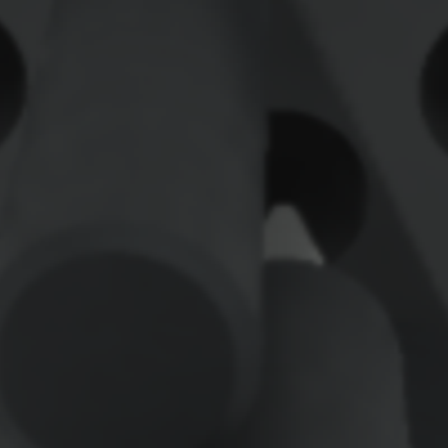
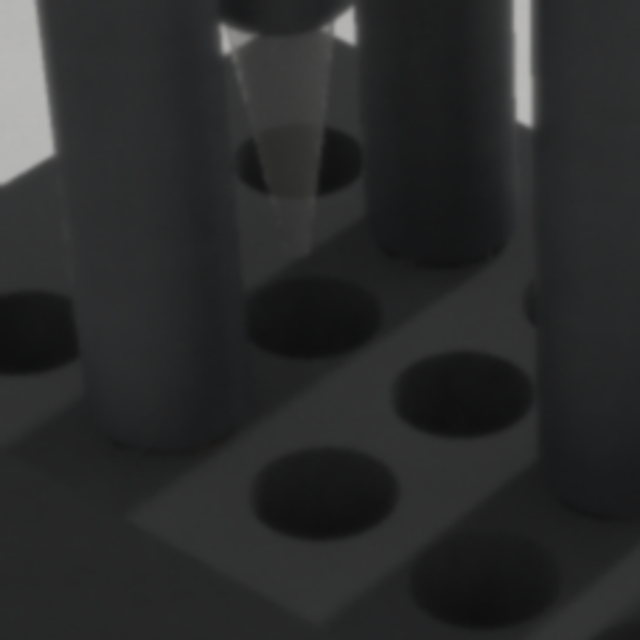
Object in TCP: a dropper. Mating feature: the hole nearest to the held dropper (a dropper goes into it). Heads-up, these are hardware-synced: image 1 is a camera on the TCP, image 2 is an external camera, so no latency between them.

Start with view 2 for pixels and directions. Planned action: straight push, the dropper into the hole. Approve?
Yes. It's lined up and straight, so slide it straight in.
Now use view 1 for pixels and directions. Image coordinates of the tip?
(283, 218)
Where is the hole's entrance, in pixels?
(278, 195)
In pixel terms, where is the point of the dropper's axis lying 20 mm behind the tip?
(284, 349)
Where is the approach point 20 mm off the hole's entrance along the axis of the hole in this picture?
(278, 319)
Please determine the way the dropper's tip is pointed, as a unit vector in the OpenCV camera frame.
[0.00, -0.35, 0.94]
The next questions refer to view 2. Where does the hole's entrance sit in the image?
(311, 317)
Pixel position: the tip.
(297, 251)
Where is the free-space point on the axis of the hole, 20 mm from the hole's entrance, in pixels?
(295, 90)
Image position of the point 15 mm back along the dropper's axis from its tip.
(283, 78)
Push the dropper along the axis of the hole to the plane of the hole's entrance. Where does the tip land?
(301, 317)
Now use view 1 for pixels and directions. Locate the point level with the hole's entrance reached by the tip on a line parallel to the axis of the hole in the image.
(283, 184)
